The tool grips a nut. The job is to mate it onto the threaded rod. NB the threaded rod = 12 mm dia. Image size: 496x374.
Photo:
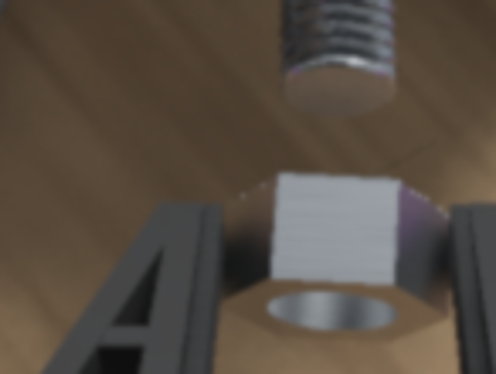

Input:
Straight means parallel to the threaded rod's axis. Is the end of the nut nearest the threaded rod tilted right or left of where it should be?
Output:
right
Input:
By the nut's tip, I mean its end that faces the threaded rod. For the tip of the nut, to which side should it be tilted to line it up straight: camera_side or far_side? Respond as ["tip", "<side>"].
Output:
["tip", "far_side"]
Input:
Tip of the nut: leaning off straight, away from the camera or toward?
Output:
Toward
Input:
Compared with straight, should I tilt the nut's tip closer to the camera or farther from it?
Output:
Farther from the camera.
